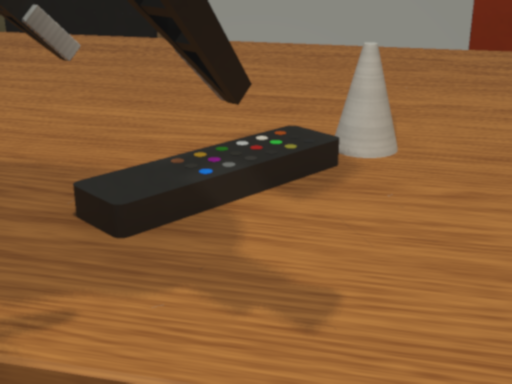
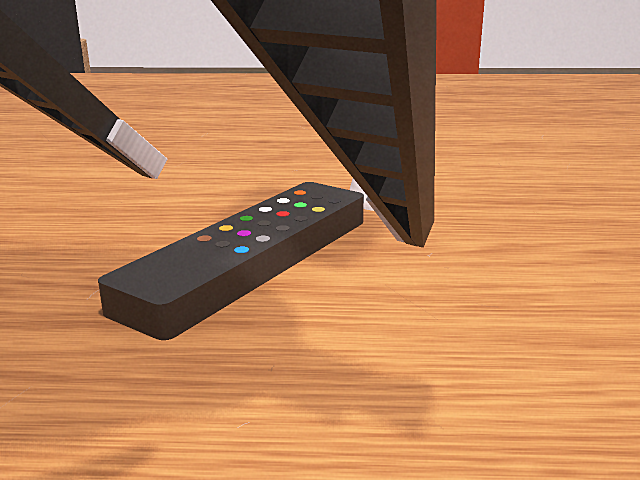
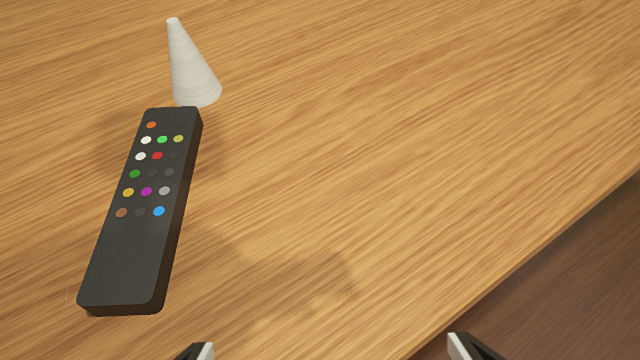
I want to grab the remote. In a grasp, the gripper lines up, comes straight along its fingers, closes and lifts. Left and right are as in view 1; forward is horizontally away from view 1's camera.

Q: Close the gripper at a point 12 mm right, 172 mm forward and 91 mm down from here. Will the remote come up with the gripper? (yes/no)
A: yes
